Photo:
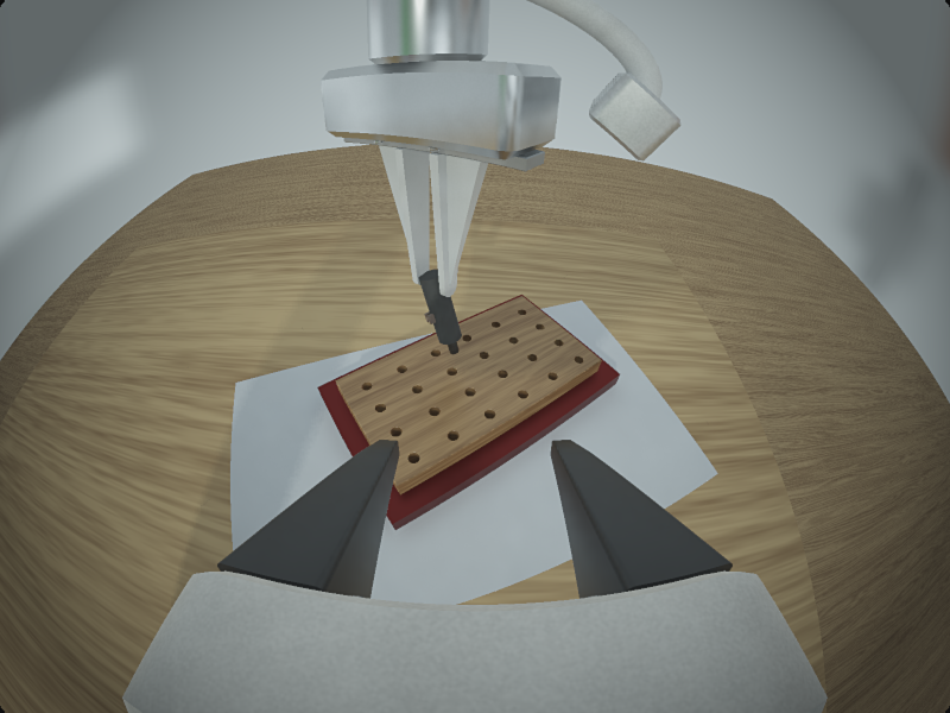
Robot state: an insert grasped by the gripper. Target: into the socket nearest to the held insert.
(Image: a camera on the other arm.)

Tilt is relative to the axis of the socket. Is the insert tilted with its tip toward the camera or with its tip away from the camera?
It's tilted 11° with its tip toward the camera.
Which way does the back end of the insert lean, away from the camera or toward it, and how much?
Away from the camera, 11 degrees.
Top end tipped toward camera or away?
away
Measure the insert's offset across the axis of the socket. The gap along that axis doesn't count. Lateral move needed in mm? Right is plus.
-2.0 mm
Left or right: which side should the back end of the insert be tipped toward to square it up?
Right
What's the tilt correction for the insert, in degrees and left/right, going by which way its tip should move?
13° left
